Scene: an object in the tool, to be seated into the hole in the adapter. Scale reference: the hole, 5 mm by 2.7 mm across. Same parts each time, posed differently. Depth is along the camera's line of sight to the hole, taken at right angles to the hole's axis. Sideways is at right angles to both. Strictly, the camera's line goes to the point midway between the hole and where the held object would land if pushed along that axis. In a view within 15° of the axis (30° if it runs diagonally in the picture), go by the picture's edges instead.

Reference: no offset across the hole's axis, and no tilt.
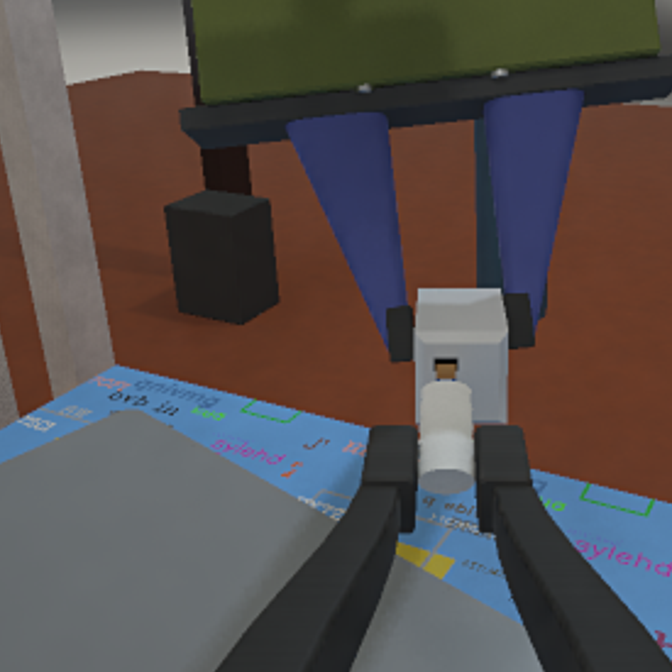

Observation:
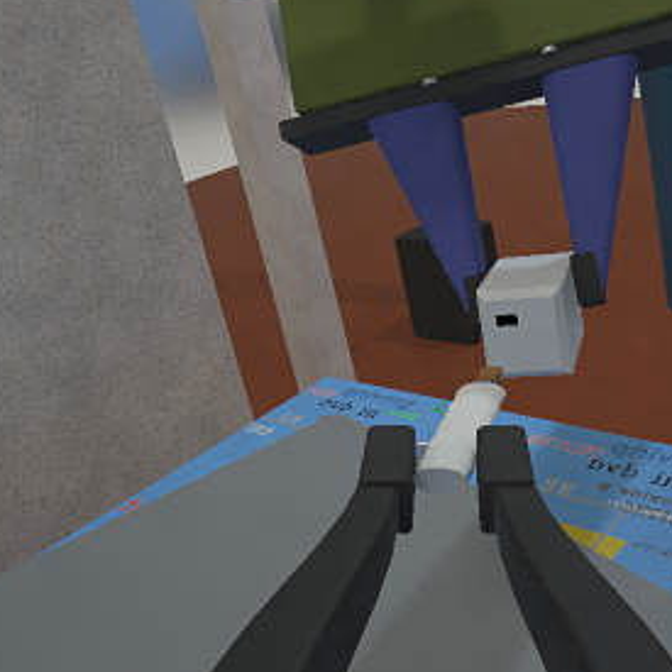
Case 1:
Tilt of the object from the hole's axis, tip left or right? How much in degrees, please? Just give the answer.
0°
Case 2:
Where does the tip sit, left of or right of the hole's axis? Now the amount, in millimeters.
Right, 2.4 mm
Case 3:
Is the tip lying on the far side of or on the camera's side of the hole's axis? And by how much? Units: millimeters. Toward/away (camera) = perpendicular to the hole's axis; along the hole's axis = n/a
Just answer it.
Far side, 3.3 mm
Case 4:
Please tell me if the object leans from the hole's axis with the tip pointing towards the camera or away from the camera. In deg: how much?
0°
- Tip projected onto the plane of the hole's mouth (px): (509, 335)

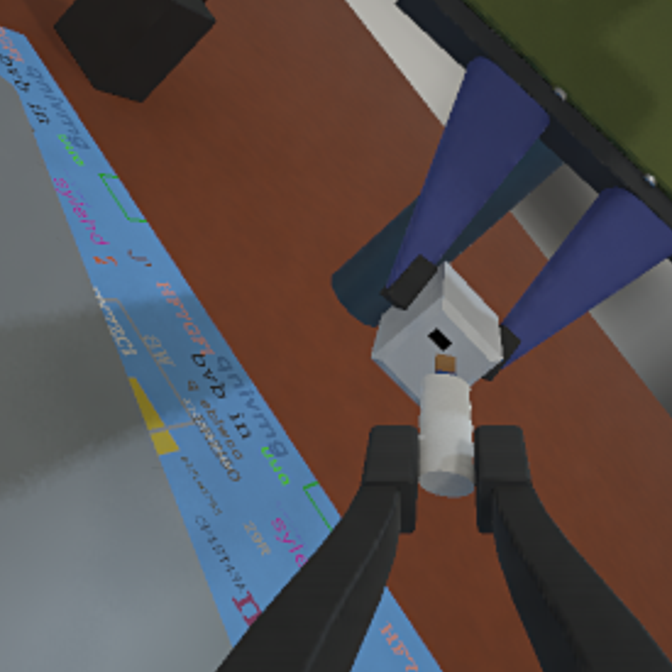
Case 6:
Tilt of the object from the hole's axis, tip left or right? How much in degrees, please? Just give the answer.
Left, 2°
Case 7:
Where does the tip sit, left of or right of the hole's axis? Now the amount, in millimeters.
Right, 1.4 mm
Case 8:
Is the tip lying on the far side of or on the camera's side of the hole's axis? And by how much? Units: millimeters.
Far side, 0.9 mm
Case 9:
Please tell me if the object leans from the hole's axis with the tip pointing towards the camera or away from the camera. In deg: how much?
Towards, 4°
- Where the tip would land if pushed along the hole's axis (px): (445, 343)

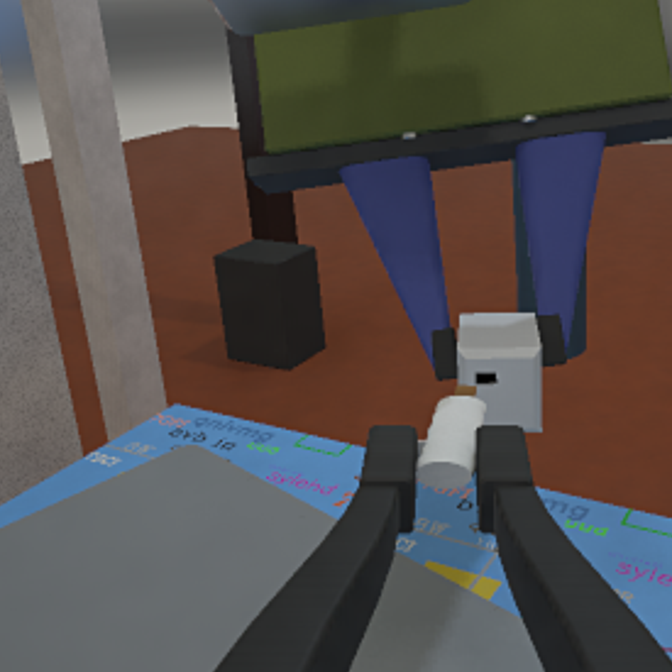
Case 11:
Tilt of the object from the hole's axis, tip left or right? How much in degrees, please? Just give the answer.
Right, 4°
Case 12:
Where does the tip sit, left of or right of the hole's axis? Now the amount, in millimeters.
Left, 4.6 mm
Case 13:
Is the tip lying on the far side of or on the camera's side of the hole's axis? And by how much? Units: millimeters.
Camera's side, 6.2 mm
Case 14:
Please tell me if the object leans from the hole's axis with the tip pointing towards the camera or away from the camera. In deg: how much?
Away, 4°
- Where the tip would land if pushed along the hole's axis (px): (468, 355)

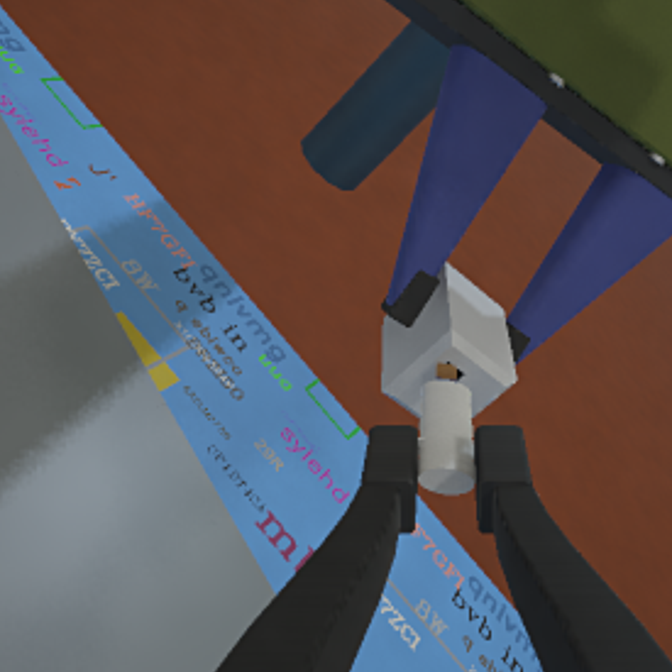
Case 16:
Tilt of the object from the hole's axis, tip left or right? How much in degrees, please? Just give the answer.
Right, 2°
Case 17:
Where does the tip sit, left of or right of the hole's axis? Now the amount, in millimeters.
Left, 1.2 mm
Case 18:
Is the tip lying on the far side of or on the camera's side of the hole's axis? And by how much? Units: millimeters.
Camera's side, 1.7 mm
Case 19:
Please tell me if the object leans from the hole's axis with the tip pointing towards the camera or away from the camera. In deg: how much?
Away, 13°
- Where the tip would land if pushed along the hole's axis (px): (446, 366)

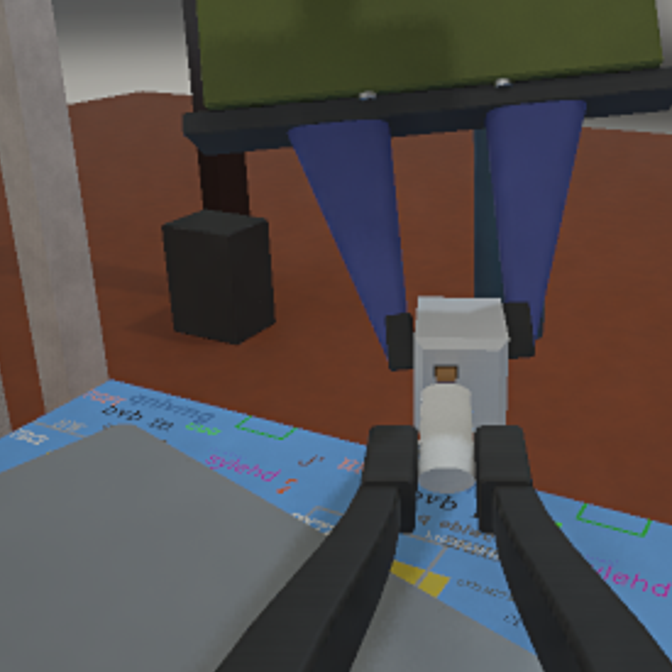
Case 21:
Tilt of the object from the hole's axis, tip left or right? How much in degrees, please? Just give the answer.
0°
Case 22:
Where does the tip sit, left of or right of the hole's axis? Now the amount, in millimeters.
0.0 mm
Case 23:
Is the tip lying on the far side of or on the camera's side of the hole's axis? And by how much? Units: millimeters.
0.0 mm
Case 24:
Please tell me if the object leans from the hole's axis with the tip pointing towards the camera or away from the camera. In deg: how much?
0°
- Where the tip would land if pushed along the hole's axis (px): (445, 371)

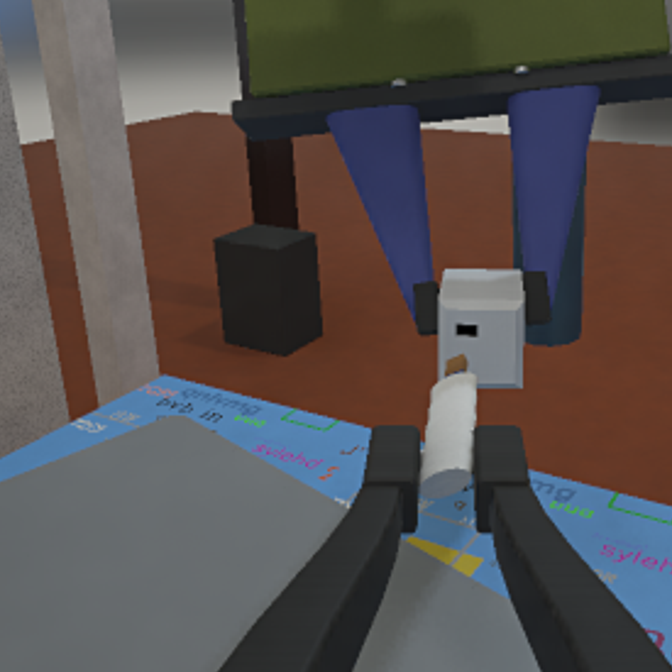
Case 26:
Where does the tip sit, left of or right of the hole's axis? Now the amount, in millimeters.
Left, 1.5 mm
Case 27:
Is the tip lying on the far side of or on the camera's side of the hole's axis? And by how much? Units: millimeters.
Far side, 0.5 mm
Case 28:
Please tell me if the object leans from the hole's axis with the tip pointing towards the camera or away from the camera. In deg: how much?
Towards, 5°
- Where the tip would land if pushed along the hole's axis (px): (460, 331)

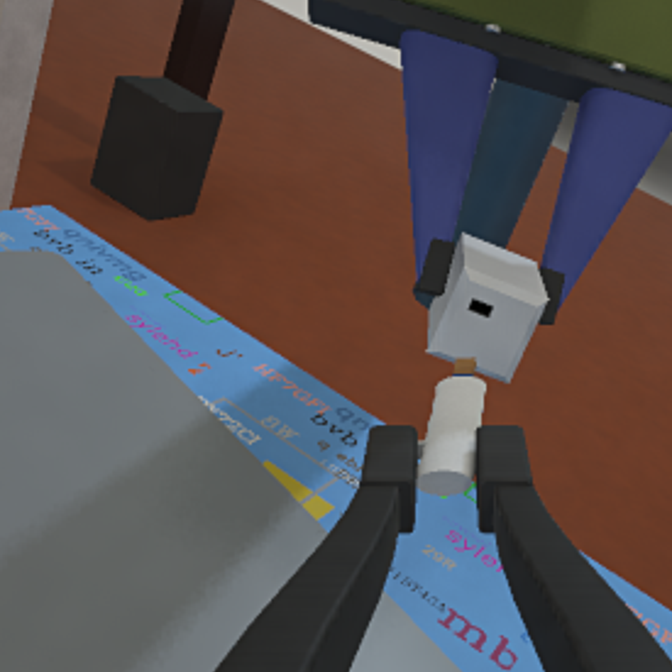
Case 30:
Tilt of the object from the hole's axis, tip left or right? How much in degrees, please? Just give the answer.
Right, 6°
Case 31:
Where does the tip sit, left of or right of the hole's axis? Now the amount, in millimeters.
Left, 4.3 mm
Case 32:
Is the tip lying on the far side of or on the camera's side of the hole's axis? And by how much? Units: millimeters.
Far side, 8.7 mm
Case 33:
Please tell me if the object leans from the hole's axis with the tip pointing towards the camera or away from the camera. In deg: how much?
Towards, 2°
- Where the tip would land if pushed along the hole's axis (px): (465, 343)
